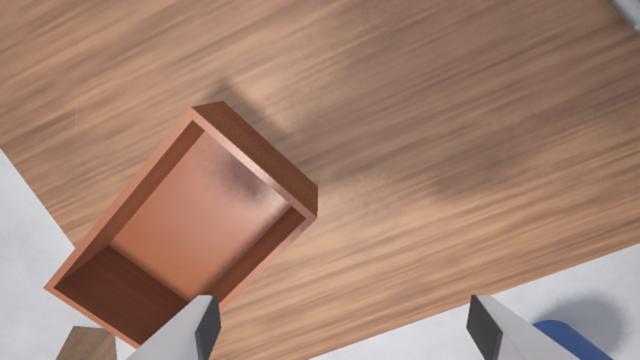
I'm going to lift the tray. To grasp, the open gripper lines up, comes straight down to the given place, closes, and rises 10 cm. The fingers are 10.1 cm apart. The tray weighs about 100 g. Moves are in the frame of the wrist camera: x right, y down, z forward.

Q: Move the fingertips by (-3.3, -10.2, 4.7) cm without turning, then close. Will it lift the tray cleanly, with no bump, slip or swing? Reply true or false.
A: false

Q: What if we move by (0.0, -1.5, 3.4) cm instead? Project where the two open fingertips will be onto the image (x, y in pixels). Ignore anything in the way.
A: (240, 255) and (437, 255)

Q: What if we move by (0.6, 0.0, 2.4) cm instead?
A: (247, 290) and (457, 290)
